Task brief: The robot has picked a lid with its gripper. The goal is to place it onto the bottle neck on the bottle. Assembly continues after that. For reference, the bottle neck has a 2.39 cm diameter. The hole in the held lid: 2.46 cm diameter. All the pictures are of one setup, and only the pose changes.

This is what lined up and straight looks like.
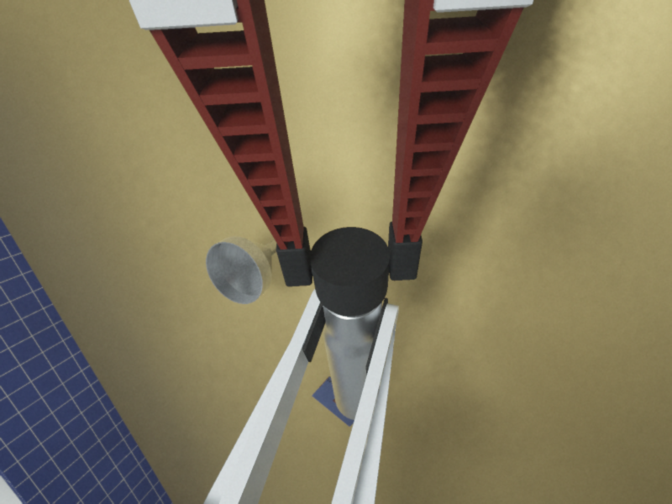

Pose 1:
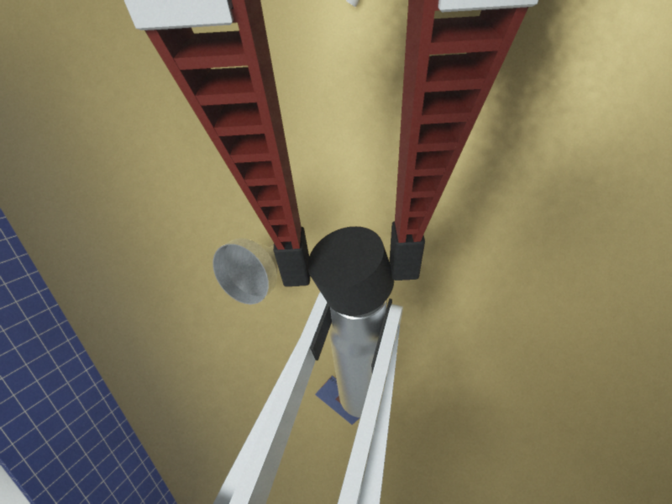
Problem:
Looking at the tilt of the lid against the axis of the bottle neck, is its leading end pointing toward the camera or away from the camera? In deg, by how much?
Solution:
1° away
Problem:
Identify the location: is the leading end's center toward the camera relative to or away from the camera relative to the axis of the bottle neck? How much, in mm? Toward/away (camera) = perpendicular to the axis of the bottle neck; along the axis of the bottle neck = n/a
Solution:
2.9 mm toward
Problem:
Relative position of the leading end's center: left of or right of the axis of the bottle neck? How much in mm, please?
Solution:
0.5 mm right
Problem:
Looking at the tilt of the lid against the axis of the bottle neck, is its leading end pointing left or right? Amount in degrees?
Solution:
15° right
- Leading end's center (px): (358, 284)

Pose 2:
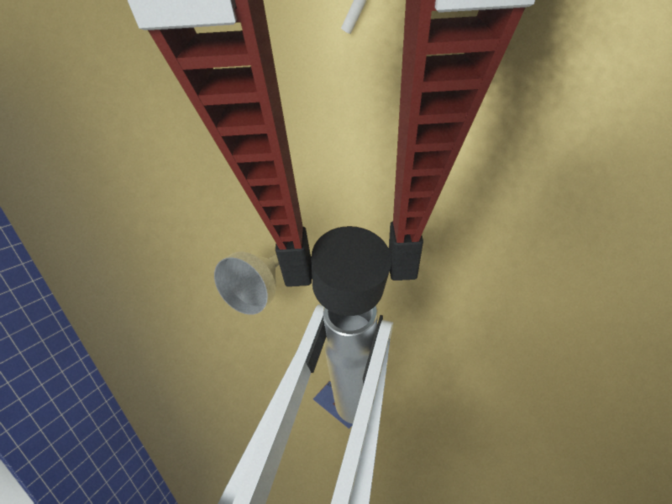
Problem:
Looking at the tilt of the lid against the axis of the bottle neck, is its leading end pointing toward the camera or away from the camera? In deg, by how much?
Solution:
7° away
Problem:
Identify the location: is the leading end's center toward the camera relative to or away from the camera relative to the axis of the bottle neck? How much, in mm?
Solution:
2.6 mm toward
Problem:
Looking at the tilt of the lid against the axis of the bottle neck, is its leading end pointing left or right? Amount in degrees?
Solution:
6° left
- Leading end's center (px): (348, 283)

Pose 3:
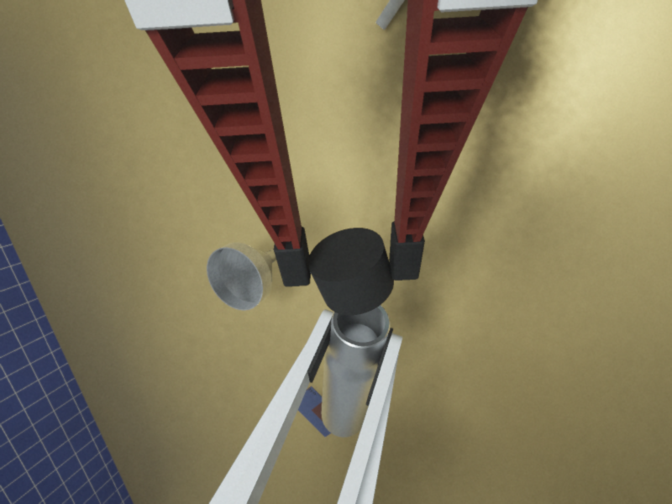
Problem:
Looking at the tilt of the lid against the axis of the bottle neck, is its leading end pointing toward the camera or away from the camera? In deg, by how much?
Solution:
4° toward
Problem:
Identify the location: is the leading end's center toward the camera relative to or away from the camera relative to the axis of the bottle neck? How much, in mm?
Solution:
3.8 mm away
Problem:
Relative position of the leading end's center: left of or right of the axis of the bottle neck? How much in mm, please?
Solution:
3.3 mm left
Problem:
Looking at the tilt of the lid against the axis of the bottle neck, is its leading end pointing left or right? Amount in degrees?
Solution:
21° right
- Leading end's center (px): (358, 286)

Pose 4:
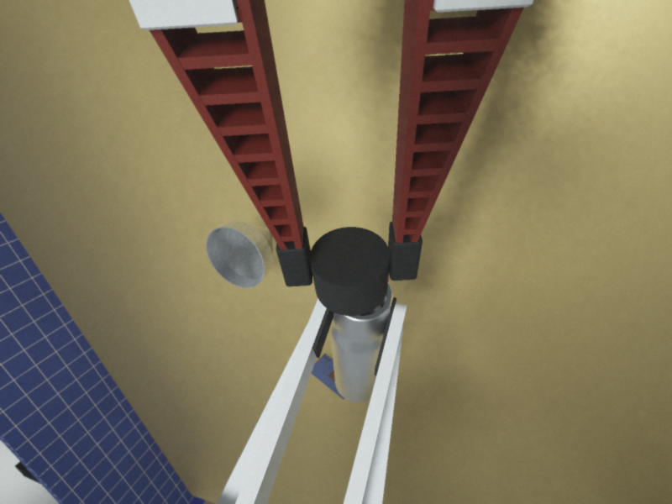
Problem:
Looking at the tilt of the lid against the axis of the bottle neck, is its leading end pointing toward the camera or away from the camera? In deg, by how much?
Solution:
5° toward
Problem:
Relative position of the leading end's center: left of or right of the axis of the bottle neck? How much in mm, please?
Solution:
4.3 mm left
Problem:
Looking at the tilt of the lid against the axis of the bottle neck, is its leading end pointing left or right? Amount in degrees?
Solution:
3° right
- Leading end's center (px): (351, 285)

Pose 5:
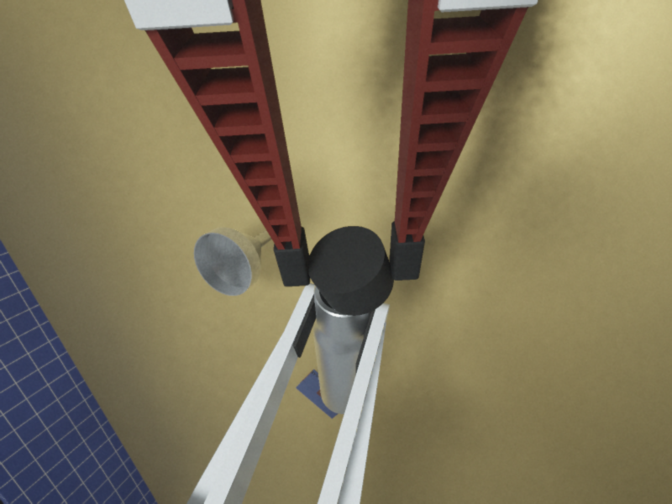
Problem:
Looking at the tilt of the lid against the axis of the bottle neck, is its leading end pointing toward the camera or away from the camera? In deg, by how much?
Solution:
7° away
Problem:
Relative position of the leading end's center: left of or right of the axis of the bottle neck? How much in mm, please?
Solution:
5.4 mm right
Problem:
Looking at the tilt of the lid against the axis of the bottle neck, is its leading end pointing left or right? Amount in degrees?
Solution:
17° right
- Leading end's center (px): (358, 282)

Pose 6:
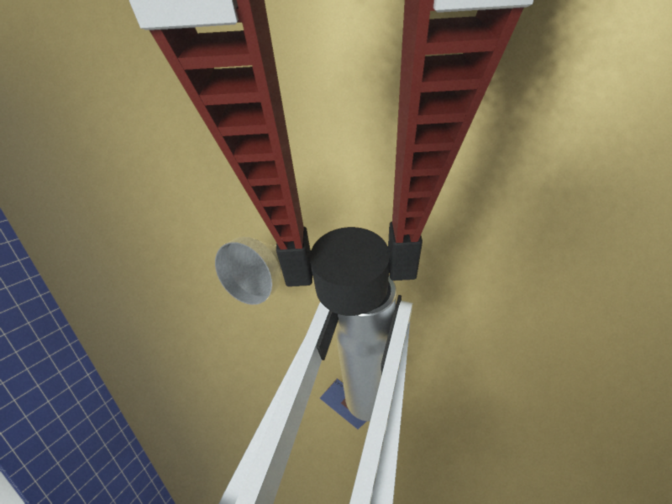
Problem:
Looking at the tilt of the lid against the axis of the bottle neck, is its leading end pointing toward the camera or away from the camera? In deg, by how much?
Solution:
0°
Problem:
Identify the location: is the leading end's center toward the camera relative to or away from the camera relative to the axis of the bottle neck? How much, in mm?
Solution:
0.4 mm toward
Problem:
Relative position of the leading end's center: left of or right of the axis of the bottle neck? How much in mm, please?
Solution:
5.3 mm left
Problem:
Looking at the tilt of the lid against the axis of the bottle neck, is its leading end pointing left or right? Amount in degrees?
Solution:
0°
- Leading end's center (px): (351, 285)

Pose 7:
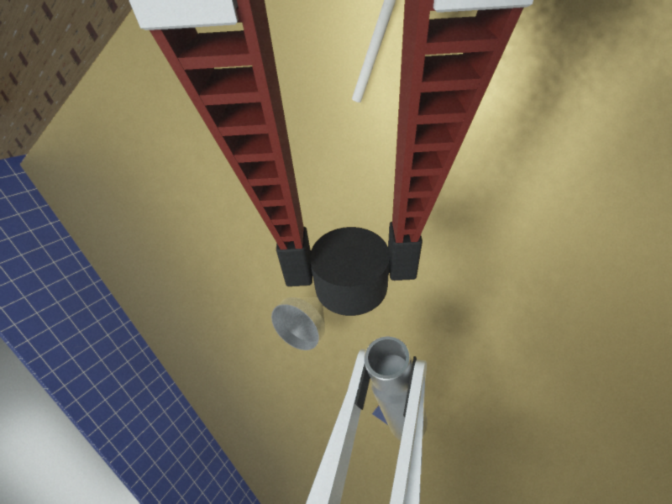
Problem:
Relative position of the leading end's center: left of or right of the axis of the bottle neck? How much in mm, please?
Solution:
4.3 mm left
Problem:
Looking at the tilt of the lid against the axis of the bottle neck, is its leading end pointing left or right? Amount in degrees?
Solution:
10° left
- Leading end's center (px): (351, 285)
